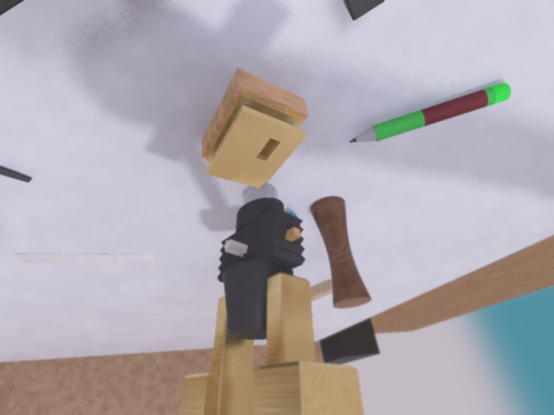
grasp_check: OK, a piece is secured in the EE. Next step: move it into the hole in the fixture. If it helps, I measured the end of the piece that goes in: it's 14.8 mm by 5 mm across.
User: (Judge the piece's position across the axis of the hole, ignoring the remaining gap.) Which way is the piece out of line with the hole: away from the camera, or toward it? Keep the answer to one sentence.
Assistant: It is out of line toward the camera.
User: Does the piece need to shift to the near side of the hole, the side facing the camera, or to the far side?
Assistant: far
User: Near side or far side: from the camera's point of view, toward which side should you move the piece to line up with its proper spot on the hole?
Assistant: Far side
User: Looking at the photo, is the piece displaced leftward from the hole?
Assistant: Yes
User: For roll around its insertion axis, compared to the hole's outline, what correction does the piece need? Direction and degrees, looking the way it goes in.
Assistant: Counterclockwise 10°
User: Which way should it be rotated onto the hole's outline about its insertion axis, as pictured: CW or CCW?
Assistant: CCW
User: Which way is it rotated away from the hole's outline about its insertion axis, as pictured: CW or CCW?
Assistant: CW
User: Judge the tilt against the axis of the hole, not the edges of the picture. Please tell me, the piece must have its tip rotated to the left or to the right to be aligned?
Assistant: To the left.
